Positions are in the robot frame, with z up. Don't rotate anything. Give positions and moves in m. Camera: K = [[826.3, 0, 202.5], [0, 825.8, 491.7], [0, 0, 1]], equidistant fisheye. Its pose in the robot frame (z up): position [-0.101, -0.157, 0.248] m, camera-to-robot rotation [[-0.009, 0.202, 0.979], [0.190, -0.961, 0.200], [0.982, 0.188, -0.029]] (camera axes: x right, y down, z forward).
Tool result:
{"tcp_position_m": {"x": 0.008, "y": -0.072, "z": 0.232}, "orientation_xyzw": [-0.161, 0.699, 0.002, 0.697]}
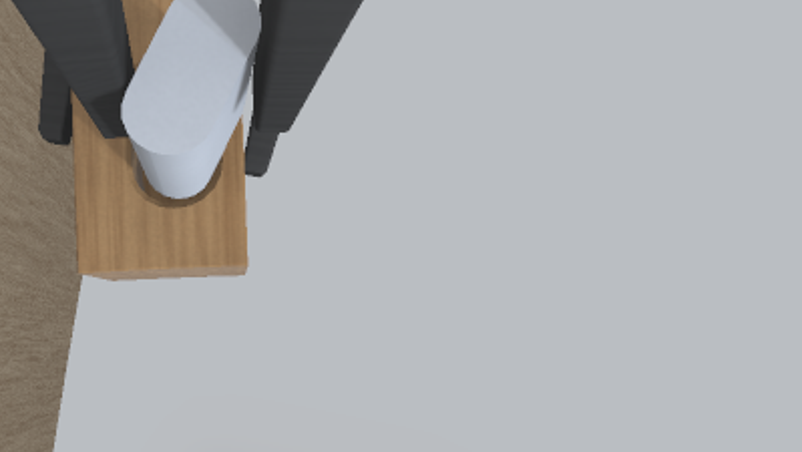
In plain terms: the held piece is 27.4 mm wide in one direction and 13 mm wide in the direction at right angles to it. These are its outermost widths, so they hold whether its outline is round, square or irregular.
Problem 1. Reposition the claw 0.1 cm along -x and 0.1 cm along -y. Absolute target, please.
{"x": 0.007, "y": -0.073, "z": 0.232}
